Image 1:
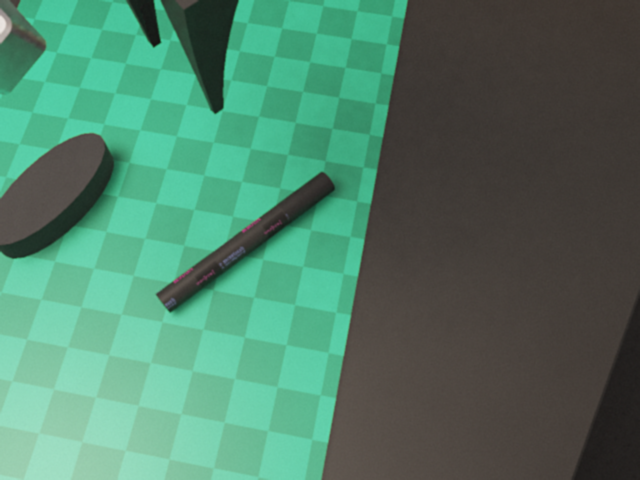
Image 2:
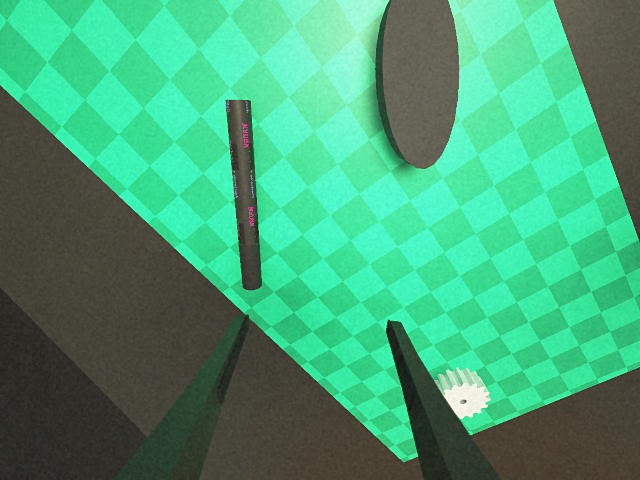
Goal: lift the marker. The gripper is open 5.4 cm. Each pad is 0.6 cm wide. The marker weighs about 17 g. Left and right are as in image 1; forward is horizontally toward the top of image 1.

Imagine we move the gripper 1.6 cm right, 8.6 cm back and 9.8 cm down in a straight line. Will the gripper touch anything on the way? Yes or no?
No
